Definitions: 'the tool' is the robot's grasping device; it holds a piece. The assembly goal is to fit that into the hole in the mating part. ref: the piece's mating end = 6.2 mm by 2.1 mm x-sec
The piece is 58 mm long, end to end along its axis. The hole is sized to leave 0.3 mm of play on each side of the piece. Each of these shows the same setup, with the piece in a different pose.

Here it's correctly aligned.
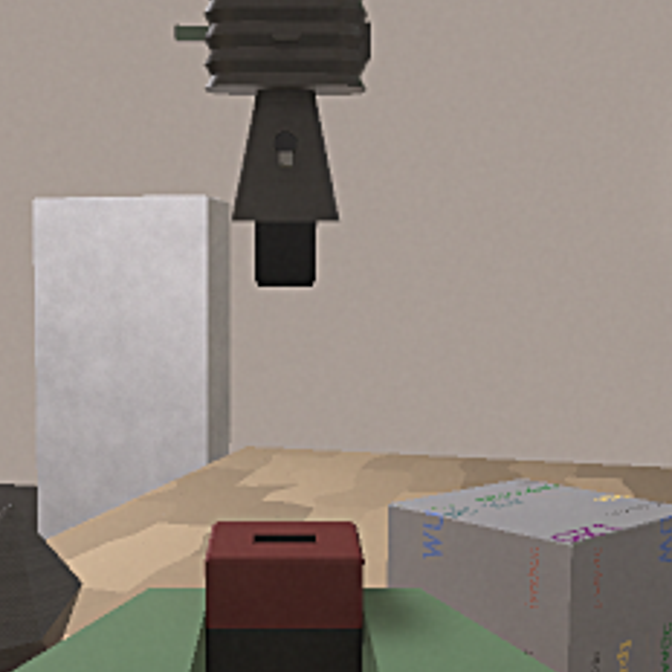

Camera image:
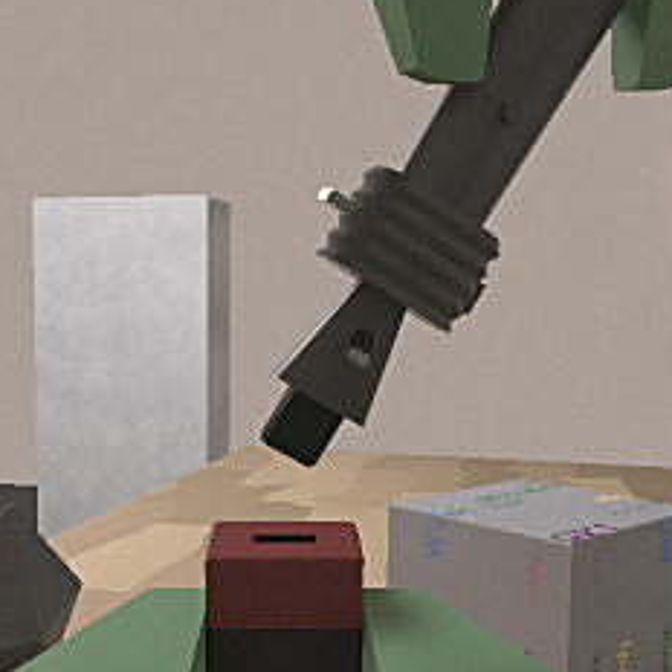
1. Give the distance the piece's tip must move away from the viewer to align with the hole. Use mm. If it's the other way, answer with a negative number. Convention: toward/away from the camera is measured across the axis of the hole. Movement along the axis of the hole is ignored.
2.6
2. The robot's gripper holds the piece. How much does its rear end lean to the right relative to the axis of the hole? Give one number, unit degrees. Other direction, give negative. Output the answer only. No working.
31
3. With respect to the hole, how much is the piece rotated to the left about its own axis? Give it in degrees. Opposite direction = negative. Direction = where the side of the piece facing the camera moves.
-15
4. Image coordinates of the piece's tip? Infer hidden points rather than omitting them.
(285, 453)
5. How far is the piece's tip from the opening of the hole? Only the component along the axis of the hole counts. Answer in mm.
10.0 mm

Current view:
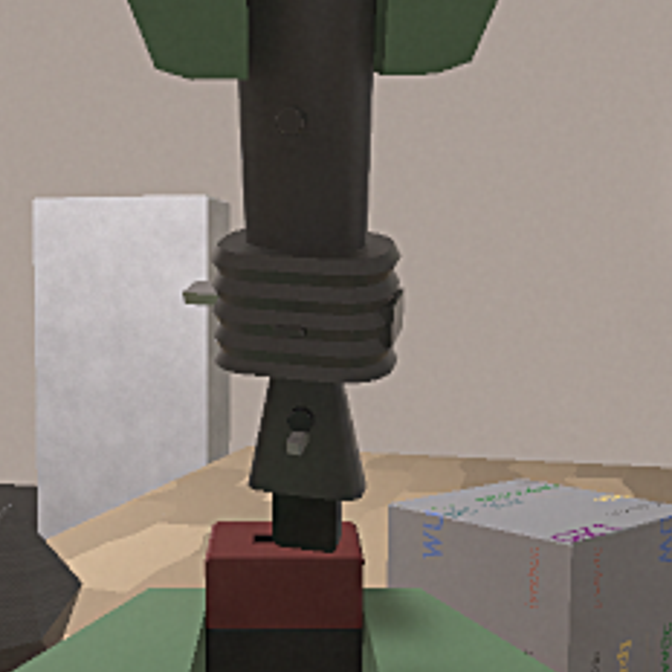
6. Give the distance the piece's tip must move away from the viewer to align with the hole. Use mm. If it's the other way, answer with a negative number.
11.2
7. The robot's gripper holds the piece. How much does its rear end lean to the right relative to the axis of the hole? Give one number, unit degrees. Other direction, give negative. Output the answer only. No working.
-1
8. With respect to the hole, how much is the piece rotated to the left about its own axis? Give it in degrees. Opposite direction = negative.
15
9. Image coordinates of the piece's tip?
(307, 544)
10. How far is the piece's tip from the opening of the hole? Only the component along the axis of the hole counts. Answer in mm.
3.4 mm

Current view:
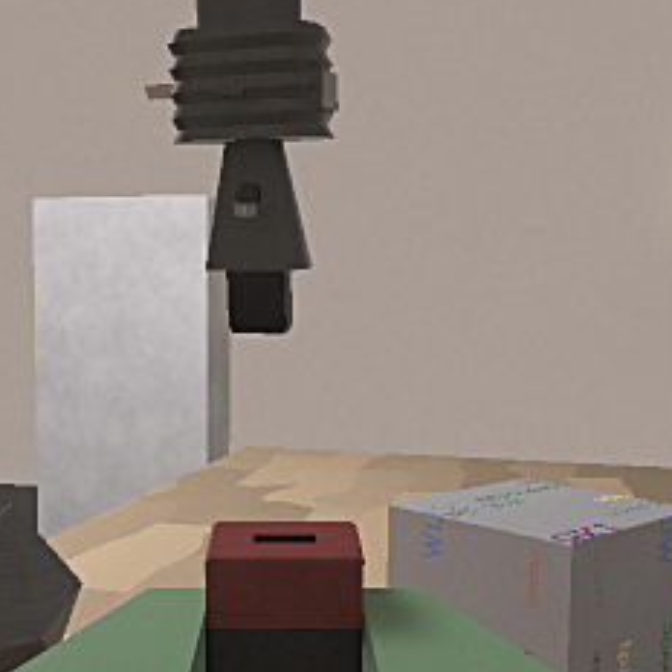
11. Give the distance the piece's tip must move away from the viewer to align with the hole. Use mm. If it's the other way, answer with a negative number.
0.2
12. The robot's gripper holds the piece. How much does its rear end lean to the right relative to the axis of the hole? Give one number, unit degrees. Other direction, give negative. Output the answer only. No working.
-2
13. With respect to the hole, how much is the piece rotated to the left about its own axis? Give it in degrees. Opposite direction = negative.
18
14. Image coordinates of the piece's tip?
(261, 332)
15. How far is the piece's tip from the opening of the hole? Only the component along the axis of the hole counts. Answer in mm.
22.2 mm
